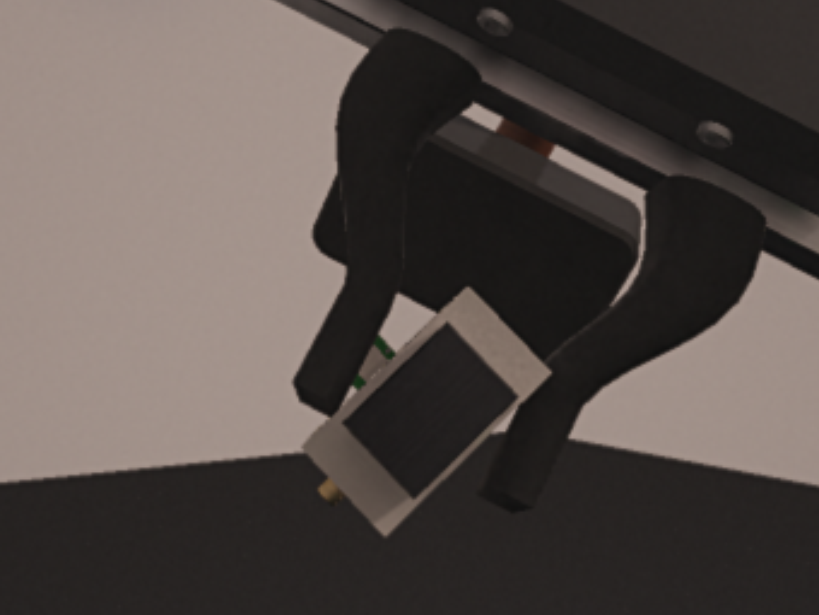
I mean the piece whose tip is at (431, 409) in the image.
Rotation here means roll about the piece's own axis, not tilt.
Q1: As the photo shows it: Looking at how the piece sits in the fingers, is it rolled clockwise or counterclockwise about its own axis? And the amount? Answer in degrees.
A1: clockwise, 19°
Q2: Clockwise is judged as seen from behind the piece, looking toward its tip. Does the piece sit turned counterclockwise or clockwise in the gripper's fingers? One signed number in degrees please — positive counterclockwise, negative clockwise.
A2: +19
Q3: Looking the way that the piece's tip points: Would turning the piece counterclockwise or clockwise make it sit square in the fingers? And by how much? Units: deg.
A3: clockwise, 19°
